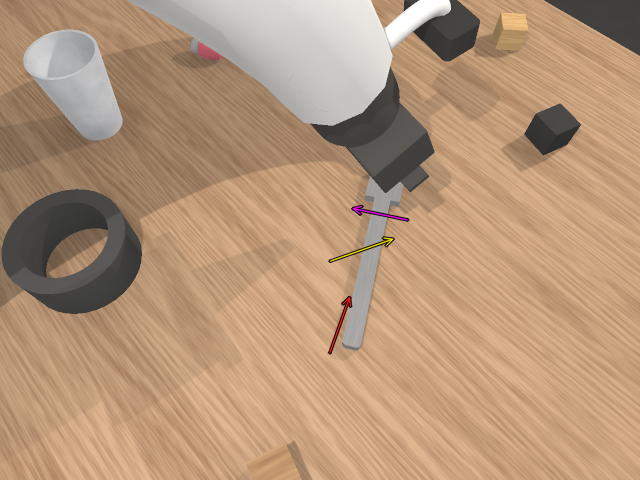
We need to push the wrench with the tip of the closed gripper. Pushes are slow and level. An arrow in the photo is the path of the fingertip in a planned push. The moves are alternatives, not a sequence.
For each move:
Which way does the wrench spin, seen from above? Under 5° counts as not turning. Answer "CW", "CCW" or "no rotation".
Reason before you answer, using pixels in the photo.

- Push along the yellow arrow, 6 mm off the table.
Center of mass: (372, 243)
Path: (330, 261) to (392, 239)
Looking along the push, its line passes 3 mm right of the center of mass.
The fingertip meets that side 35° from head-on, so it slides along it, and the force ends up right of the center of mass.
That turns it counterclockwise.
Answer: CCW

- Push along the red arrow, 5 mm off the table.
Center of mass: (372, 243)
Path: (329, 352) to (349, 297)
Looking along the push, its line passes 4 mm left of the center of mass.
That leaves almost no lever to turn it.
Answer: no rotation
